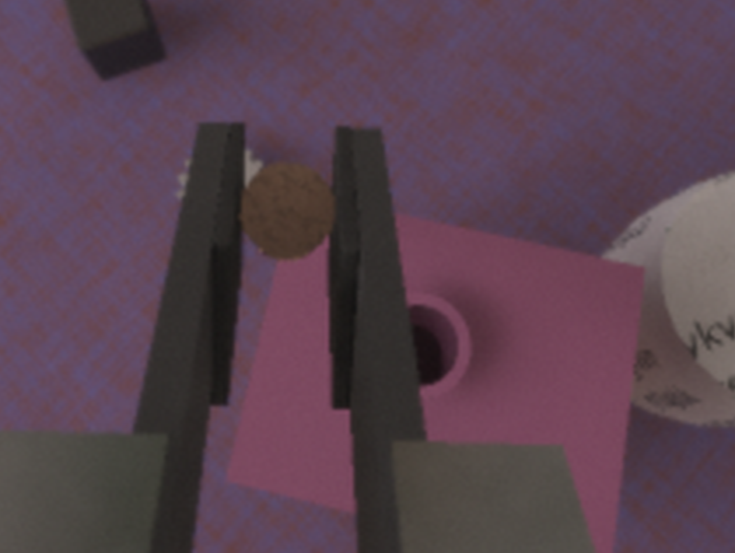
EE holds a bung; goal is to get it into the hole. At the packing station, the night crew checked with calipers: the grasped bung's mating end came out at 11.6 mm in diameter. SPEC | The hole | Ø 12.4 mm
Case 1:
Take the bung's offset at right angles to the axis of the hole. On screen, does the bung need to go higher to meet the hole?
No
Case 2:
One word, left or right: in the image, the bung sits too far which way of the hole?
left
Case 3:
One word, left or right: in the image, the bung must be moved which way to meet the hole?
right
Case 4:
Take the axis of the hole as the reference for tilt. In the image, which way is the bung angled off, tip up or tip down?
Tip up
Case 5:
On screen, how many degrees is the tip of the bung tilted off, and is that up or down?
6°, up
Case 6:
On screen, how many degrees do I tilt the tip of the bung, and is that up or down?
6°, down
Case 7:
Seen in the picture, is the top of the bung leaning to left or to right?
right
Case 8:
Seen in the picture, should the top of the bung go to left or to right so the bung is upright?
left
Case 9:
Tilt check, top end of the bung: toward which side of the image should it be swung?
Left
